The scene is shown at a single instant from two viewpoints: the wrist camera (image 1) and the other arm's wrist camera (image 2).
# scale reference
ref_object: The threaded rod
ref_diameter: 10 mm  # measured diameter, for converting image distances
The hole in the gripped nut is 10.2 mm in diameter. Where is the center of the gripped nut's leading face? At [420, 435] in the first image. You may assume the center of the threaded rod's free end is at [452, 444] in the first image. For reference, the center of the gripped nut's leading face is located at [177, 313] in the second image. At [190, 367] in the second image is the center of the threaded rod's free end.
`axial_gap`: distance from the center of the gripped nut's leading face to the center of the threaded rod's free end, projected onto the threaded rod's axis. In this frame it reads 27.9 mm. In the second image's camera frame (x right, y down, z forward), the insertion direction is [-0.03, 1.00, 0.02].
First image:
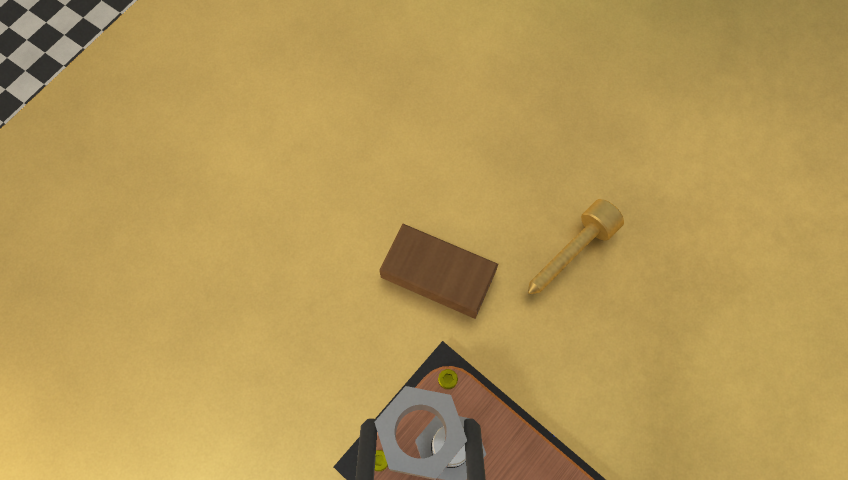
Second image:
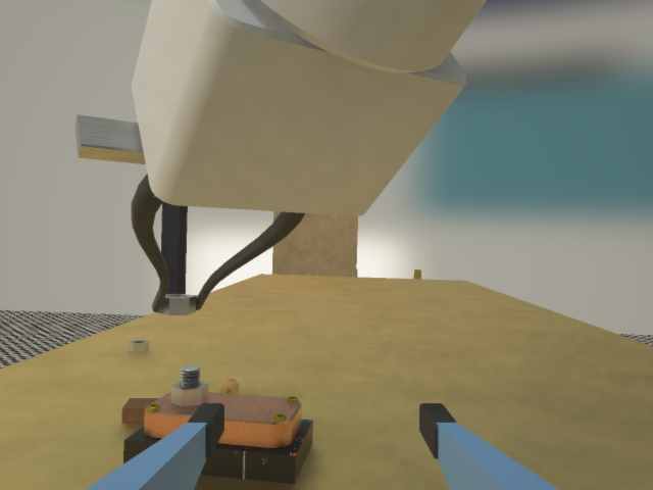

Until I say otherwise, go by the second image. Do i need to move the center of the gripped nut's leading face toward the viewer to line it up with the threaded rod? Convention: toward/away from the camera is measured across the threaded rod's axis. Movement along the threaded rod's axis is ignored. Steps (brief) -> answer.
Leading end at [177, 313], threaded rod at [190, 367]
Gap along the axis ≈ 27.9 mm
Pushed straight on, it lands at [175, 369]
Its miss has a component of 1.3 px toward the viewer
Scale that way ≈ 0.49 px/mm
Offset = 1.3 / 0.49 = 2.7 mm
So: no

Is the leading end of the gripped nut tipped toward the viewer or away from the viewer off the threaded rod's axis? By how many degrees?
0°

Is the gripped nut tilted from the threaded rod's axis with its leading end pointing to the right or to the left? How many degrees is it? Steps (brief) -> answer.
Leading end at [177, 313]
10 mm back along its center line: [177, 293]
If it were straight, that would be at [177, 293]
The difference has a component of 0.0 px to the left
At about 2.09 px/mm, that's 0.0 / 2.09 = 0.0 mm
Its back end leans asin(0.0 / 10) = 0° that way
So: 0°

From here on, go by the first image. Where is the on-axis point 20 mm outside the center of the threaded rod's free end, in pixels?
[456, 436]

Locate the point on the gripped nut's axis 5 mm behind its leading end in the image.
[420, 432]

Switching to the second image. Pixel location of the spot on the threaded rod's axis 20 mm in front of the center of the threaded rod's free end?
[191, 327]

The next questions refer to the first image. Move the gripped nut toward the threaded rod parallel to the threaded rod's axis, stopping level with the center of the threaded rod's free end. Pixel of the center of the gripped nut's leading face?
[420, 445]

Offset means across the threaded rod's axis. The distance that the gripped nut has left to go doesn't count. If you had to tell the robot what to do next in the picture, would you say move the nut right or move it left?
I'd say move it right.

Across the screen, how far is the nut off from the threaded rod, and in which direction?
7.7 mm to the left
